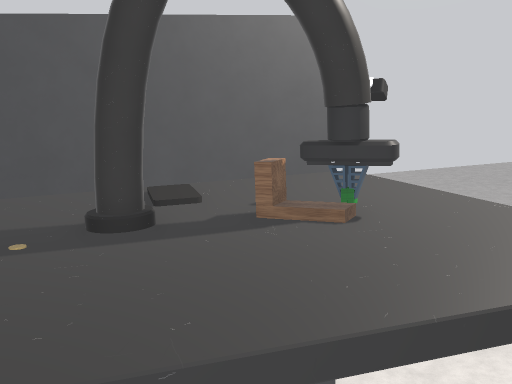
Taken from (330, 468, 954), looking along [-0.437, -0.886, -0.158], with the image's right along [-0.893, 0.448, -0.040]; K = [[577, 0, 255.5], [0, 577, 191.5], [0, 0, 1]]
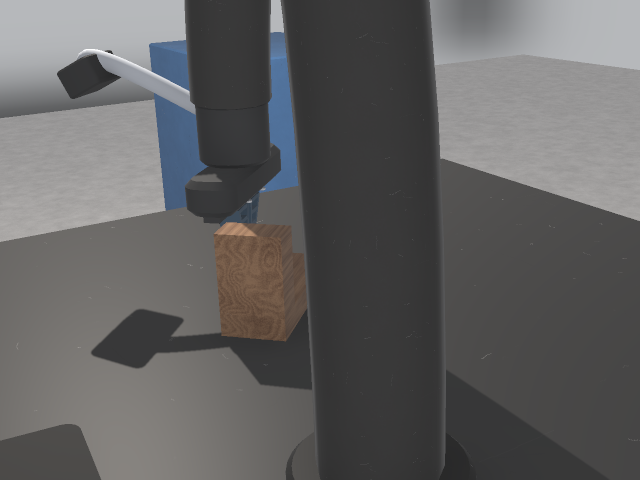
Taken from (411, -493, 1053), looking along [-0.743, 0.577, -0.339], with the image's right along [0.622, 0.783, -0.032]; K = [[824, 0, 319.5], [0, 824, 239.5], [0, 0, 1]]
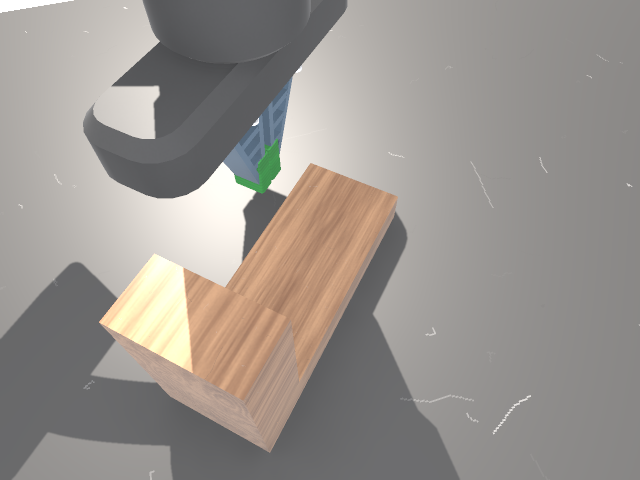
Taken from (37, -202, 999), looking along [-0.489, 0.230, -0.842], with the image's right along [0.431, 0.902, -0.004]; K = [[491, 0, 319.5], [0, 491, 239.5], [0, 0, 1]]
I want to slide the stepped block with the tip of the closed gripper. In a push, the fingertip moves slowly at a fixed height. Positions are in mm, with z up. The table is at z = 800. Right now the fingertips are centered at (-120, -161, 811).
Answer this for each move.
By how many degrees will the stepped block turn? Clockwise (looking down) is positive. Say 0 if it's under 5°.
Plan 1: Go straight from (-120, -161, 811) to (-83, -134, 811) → 22
